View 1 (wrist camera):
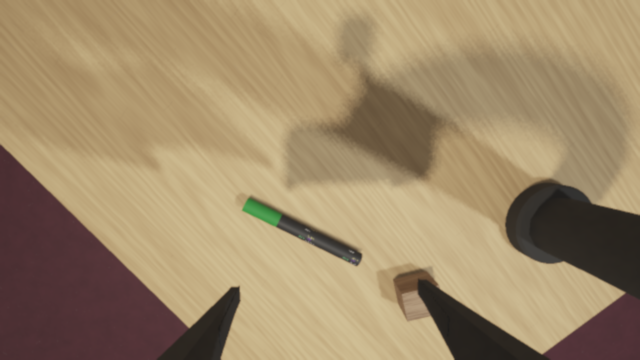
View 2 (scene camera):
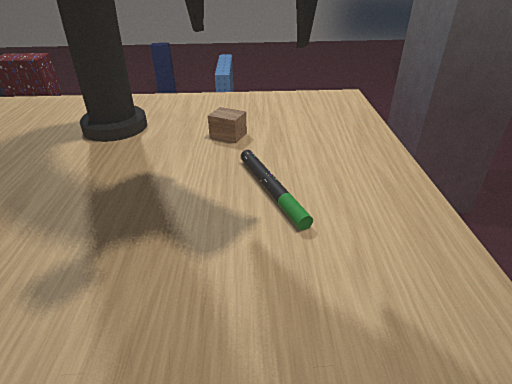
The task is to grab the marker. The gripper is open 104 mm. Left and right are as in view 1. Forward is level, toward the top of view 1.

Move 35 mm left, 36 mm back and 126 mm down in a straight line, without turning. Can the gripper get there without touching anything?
Yes
